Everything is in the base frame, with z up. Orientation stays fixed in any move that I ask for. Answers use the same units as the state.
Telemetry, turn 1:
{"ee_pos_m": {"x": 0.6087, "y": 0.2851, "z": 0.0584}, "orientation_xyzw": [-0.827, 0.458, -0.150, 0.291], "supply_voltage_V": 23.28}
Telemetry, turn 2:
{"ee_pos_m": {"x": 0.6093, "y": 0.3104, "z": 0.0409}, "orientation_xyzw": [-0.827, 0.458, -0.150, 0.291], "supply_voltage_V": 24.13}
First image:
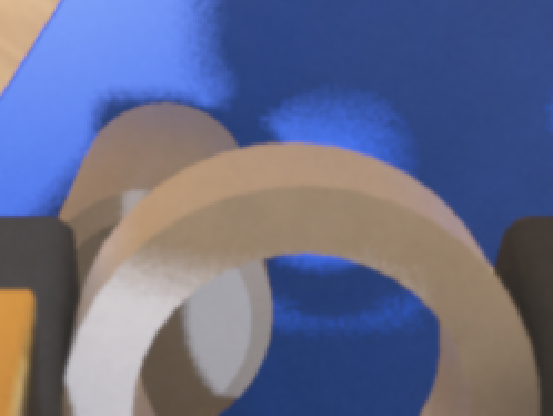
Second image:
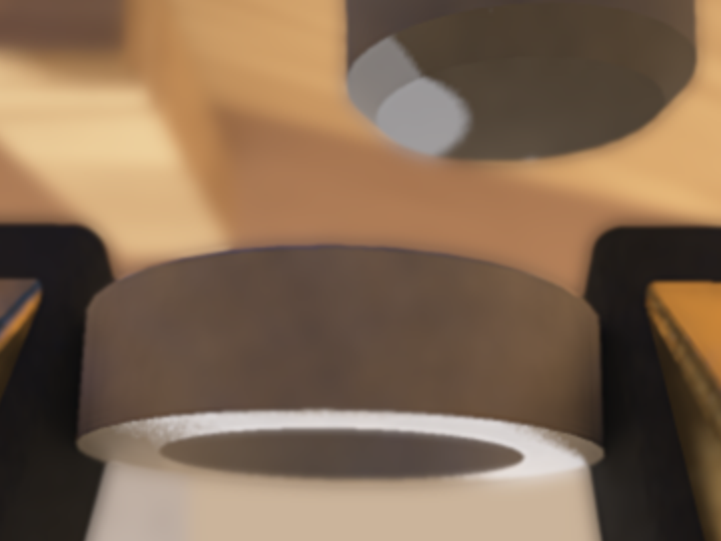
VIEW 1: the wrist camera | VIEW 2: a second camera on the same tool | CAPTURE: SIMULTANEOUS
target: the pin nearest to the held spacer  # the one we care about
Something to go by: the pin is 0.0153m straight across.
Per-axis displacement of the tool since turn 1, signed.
{"x": 0.0006, "y": 0.0253, "z": -0.0175}
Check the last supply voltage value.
24.13 V
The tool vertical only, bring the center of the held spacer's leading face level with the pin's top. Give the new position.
{"x": 0.6093, "y": 0.3104, "z": 0.0318}
